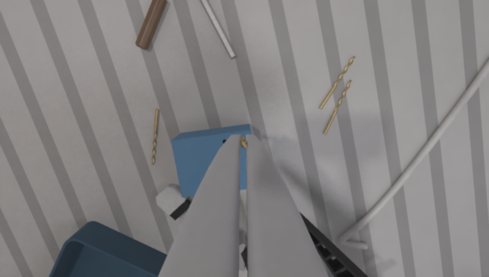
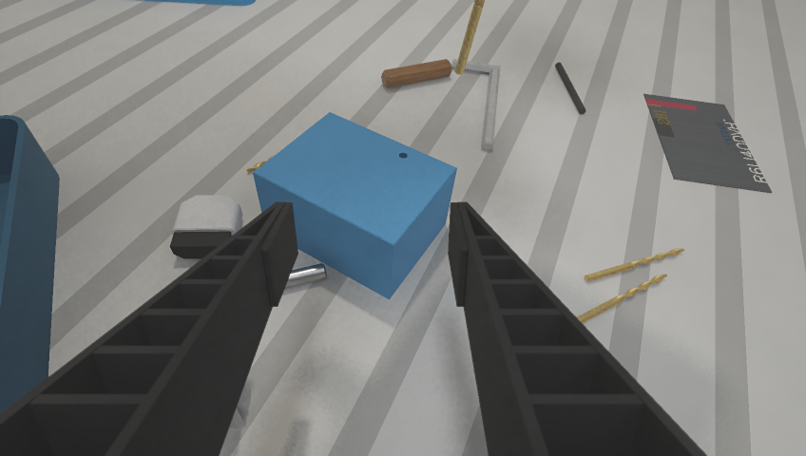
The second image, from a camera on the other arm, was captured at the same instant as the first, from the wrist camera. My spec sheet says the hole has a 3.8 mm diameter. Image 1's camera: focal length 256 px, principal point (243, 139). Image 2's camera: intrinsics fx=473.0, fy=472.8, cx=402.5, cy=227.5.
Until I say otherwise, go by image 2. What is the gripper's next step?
Swing the held drill bit's rear end 6° left and 4° closer to the camera, pivoting on its leading end. Move the held drill bit 17.8 mm left and 3.3 mm closer to the camera. Then guide it straight in.
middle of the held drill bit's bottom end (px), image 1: (239, 136)
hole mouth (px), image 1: (224, 141)
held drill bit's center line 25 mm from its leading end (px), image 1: (241, 139)
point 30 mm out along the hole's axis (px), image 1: (221, 150)
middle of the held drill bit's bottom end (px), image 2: (458, 72)
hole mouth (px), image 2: (403, 155)
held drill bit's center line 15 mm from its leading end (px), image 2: (470, 33)
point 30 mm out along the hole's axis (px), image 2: (408, 96)
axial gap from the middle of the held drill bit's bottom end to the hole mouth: 40.5 mm
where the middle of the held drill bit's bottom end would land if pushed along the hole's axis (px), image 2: (444, 155)
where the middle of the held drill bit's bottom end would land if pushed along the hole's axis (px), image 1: (240, 127)
